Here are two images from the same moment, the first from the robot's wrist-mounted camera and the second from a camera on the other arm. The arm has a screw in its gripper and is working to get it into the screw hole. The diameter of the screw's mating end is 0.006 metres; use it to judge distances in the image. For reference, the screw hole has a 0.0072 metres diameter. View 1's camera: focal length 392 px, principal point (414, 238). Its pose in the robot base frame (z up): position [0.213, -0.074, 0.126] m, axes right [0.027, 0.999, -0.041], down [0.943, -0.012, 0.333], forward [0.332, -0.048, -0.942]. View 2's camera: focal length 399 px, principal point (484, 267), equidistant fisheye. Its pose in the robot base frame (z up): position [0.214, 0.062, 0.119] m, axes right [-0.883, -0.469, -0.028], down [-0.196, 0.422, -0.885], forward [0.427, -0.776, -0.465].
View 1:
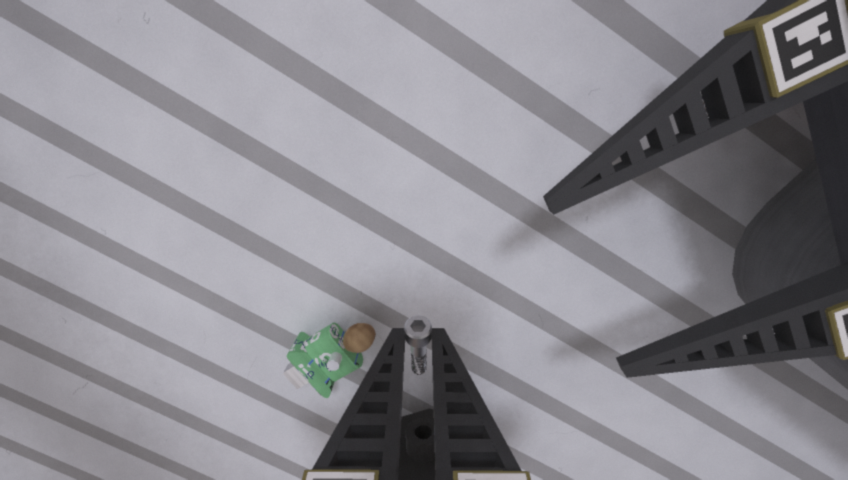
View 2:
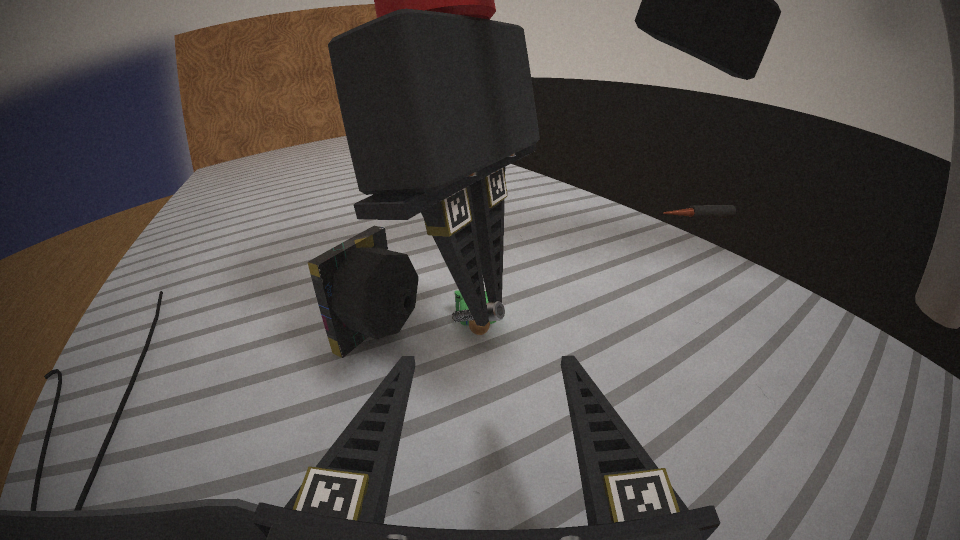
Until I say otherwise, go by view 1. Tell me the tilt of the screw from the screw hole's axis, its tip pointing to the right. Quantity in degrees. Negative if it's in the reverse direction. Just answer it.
0
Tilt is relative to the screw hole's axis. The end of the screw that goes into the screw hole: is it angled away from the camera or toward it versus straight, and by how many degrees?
Away from the camera, 25°
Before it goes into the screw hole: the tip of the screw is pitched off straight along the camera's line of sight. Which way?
Away from the lens
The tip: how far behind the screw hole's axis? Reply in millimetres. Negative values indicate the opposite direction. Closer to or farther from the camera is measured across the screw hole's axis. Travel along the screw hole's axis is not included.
1.0
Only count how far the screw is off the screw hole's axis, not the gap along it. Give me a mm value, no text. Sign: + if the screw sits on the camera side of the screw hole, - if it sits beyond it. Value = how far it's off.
-1.0
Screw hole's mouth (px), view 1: (423, 430)
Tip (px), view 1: (419, 368)
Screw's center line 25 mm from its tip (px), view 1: (418, 332)
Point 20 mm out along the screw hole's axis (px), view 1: (422, 390)
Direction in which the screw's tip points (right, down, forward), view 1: [0.02, 0.72, 0.70]
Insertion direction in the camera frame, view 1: [0.03, 0.94, 0.33]
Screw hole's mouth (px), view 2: (408, 302)
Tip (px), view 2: (455, 316)
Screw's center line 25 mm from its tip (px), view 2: (493, 311)
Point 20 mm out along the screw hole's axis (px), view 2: (438, 311)
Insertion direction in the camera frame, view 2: [-0.88, -0.20, 0.43]
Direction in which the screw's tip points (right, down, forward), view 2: [-0.78, 0.18, 0.60]
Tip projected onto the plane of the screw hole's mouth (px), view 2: (410, 303)
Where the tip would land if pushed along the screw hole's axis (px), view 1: (420, 428)
